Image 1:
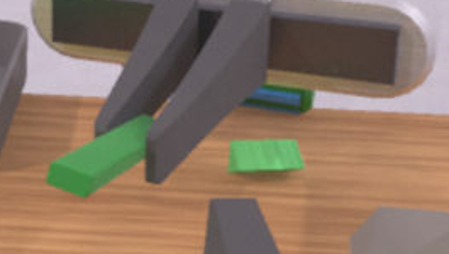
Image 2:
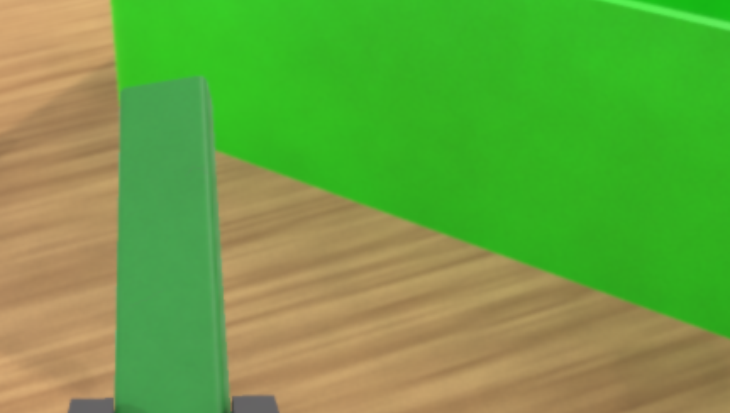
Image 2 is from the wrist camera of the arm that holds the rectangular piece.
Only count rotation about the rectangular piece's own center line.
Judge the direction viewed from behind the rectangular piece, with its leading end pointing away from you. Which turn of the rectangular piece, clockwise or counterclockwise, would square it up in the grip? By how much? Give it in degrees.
clockwise, 11°
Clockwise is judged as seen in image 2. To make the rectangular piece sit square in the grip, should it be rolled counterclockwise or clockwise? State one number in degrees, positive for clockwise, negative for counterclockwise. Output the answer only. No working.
11
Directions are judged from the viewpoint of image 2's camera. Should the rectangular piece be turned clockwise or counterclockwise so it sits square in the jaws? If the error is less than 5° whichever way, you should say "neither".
clockwise
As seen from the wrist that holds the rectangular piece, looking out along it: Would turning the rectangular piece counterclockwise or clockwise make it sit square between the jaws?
clockwise
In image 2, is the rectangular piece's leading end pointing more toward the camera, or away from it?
away
